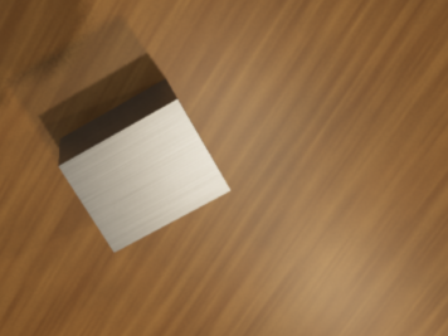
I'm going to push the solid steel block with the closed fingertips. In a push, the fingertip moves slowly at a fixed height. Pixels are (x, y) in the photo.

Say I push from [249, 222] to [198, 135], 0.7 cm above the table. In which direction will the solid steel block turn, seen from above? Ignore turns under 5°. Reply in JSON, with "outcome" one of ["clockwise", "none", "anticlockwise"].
{"outcome": "anticlockwise"}
